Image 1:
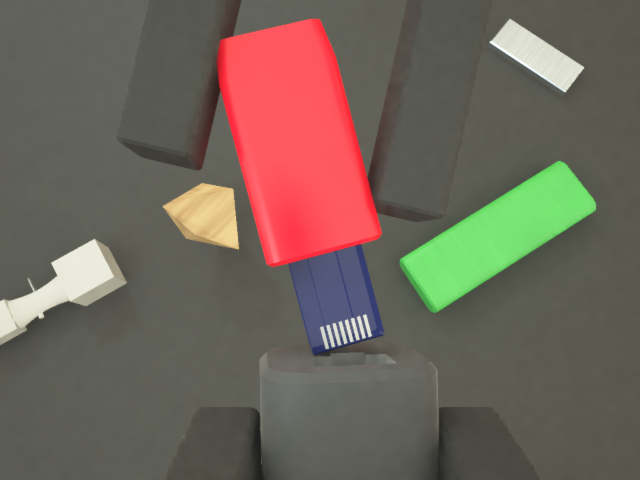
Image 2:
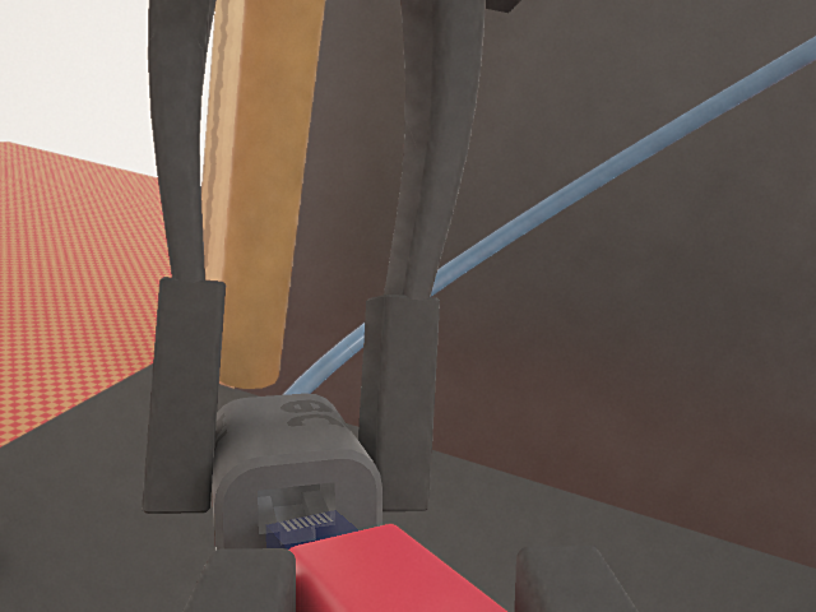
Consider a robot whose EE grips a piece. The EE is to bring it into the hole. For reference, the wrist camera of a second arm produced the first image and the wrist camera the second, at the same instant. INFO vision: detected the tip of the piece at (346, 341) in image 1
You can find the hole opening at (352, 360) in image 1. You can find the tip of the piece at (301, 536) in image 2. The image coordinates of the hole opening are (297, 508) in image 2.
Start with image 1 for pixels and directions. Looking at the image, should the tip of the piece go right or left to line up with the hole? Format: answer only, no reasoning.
Right

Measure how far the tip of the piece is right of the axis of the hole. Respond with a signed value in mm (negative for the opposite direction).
-0.8

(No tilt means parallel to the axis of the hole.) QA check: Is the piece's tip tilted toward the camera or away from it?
The tip is tilted 2° away from the camera.

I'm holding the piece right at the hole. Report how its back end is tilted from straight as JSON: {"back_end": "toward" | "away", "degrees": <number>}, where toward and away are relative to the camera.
{"back_end": "toward", "degrees": 2}

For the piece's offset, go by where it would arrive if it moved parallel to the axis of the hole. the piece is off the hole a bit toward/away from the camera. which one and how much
away, 3.8 mm

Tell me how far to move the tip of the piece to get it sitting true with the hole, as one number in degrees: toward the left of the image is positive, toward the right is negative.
14°

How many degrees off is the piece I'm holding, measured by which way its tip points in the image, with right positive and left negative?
14°
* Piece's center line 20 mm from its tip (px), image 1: (315, 221)
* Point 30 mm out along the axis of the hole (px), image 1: (348, 166)
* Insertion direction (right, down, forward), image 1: [0.02, 1.00, 0.00]
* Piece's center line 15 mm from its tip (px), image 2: (341, 578)
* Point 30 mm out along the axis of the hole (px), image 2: (331, 607)
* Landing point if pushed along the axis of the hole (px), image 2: (299, 530)
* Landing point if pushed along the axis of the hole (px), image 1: (346, 355)

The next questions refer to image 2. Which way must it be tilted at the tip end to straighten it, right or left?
right

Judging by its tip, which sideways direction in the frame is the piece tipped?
Left
